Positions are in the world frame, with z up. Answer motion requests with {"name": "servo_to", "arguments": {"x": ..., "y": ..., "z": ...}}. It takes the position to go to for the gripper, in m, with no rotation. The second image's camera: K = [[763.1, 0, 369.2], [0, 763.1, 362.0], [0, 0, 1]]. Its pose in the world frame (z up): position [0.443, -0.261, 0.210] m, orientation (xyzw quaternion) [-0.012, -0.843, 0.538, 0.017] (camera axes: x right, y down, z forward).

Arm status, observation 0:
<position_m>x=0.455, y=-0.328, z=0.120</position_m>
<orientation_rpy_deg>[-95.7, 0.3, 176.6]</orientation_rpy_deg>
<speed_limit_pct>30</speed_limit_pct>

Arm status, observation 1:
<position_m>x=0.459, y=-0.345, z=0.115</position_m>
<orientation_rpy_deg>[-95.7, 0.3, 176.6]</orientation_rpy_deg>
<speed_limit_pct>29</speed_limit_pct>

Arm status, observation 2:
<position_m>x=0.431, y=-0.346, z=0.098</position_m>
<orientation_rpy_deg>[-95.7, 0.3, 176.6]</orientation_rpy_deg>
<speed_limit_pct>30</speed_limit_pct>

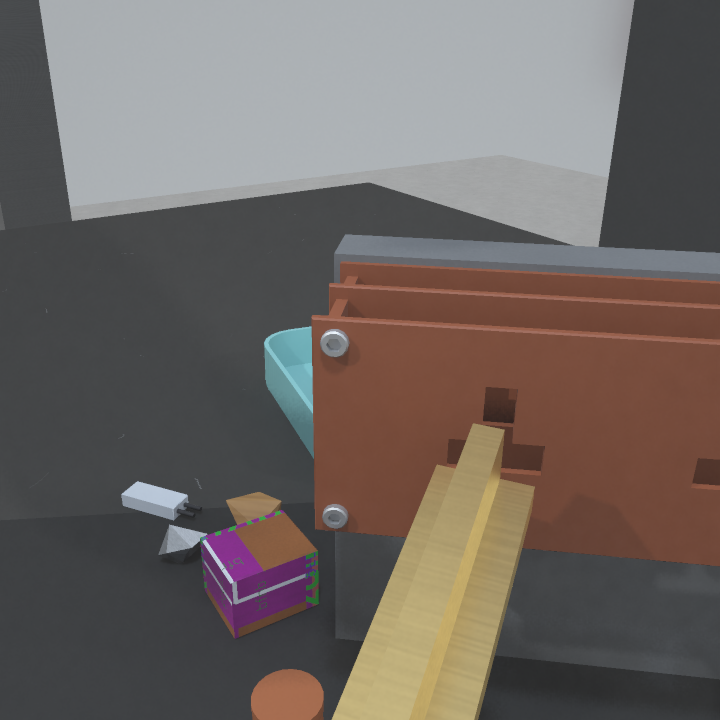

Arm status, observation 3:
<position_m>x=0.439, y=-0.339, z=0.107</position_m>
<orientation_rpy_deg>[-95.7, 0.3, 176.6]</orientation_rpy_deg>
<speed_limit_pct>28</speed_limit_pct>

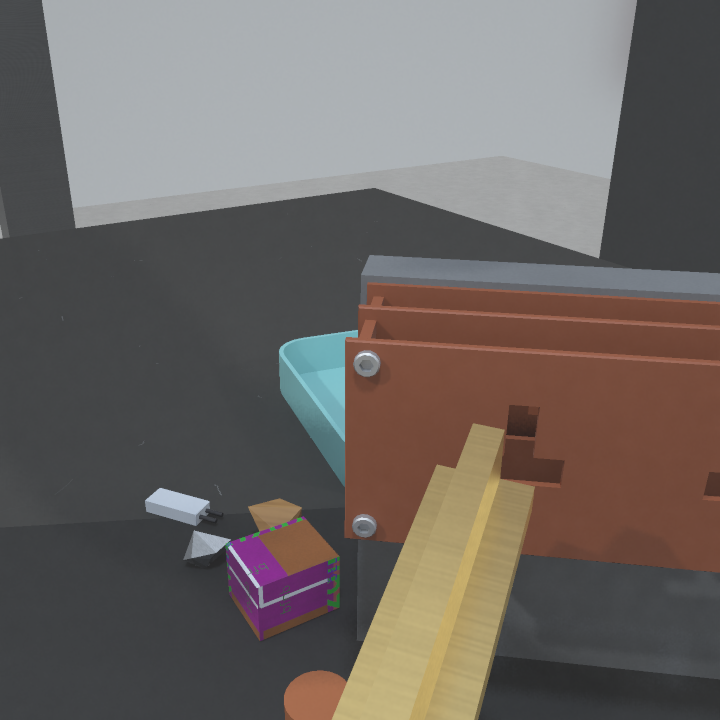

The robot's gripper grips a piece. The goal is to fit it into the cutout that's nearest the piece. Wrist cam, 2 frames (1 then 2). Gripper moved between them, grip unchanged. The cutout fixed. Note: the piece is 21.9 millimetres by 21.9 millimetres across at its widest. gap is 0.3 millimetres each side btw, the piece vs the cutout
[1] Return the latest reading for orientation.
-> [-95.7, 0.3, 176.6]

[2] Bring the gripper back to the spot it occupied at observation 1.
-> {"name": "servo_to", "arguments": {"x": 0.459, "y": -0.345, "z": 0.115}}
